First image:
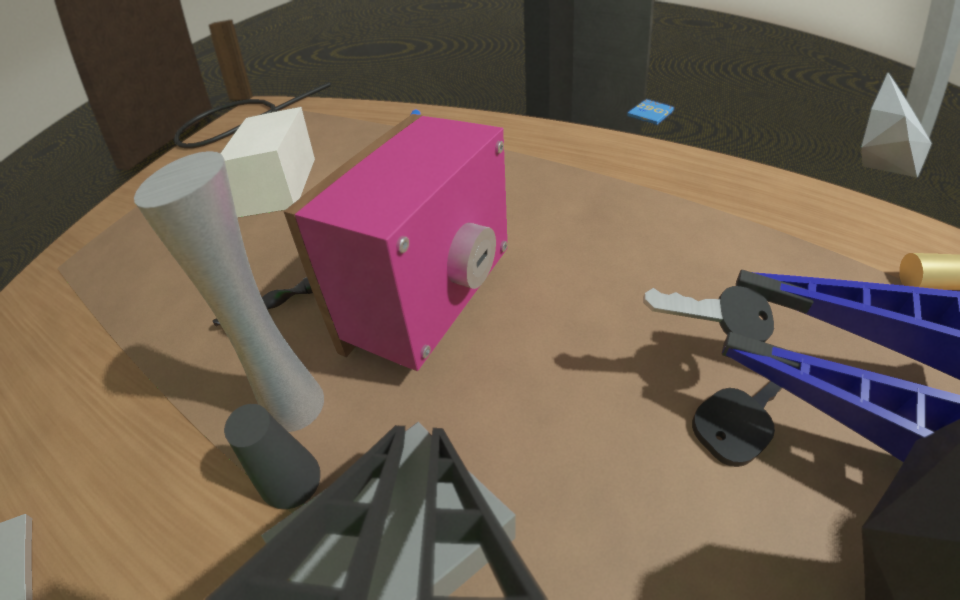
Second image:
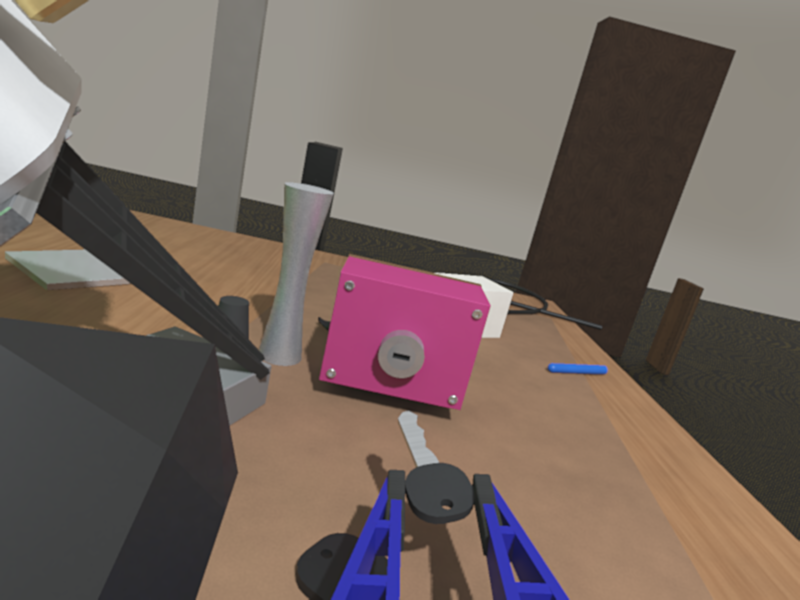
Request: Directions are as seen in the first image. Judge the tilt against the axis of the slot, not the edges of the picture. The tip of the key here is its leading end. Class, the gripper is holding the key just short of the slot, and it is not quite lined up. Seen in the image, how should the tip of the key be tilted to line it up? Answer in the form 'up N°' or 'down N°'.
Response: up 7°

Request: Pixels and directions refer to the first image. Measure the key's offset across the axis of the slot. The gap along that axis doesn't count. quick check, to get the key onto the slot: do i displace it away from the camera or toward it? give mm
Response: toward the camera, 0.9 mm

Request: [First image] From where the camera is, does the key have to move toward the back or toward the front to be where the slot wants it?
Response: front

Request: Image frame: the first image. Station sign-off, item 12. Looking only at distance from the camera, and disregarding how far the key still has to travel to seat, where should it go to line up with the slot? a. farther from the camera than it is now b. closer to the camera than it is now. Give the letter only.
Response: b

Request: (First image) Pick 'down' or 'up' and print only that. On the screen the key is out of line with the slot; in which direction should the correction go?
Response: down

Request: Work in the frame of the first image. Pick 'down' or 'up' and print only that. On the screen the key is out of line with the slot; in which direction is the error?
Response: up

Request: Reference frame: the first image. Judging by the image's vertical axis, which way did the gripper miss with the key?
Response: Up

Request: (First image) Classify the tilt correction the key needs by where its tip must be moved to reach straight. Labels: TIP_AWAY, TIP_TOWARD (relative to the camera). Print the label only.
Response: TIP_AWAY

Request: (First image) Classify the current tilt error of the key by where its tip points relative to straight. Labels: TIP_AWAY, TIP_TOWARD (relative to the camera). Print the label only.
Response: TIP_TOWARD

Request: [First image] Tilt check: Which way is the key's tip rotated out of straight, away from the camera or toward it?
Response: The tip is rotated 20° toward the camera.
